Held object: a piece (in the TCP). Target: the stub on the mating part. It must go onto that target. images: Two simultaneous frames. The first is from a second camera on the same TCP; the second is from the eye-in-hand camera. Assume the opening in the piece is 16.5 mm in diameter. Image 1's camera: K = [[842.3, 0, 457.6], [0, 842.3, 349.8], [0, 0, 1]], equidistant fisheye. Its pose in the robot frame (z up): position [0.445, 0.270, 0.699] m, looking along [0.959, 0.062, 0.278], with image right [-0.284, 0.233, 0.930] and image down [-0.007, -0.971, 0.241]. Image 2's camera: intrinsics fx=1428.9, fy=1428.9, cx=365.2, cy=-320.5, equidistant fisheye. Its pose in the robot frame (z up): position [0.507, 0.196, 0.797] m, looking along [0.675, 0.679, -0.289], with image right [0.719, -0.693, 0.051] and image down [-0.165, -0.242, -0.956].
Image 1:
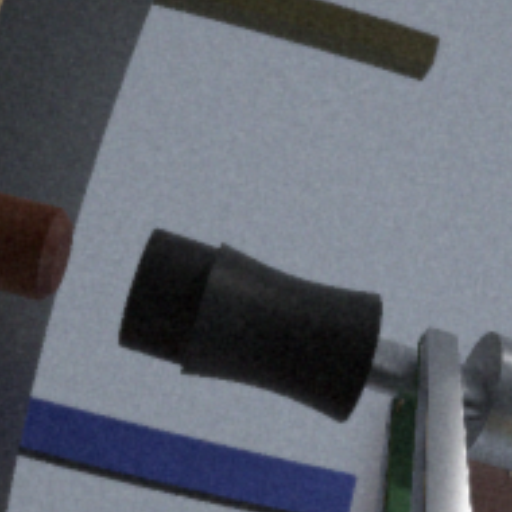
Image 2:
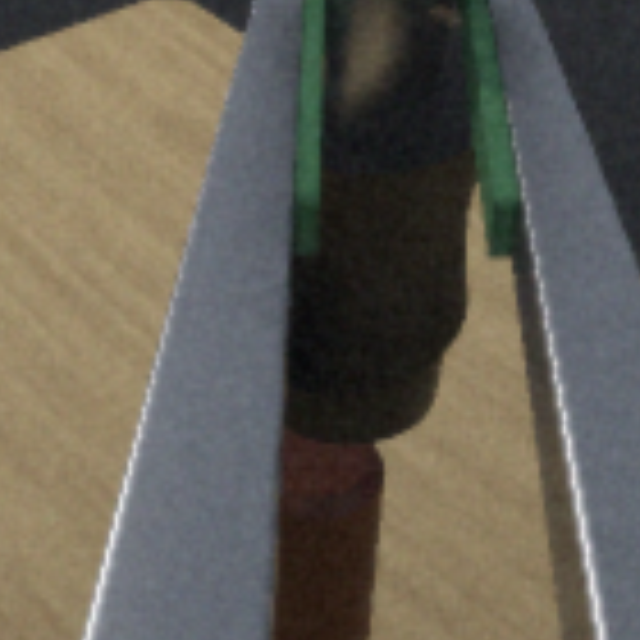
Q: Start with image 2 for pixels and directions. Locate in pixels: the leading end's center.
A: (341, 376)

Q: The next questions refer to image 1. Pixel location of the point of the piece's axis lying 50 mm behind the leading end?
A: (410, 373)

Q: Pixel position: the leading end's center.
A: (136, 286)

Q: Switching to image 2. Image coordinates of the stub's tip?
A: (316, 457)

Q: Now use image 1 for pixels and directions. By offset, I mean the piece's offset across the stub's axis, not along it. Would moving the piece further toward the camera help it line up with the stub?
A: Yes

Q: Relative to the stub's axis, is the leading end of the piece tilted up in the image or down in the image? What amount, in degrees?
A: Up, 3°

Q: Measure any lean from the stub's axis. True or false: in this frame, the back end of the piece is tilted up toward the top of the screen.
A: False

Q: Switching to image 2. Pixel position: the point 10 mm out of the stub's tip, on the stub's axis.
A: (319, 399)

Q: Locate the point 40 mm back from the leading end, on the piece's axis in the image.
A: (381, 86)

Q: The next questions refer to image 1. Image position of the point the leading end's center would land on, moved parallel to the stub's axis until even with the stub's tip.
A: (62, 267)

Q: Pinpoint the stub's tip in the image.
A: (62, 257)

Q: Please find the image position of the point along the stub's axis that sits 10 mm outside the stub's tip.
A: (118, 272)

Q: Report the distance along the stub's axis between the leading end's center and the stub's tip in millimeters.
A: 13.5 mm

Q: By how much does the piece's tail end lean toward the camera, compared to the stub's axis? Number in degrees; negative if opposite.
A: -1

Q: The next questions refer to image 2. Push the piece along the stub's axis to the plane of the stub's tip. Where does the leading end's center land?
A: (337, 456)
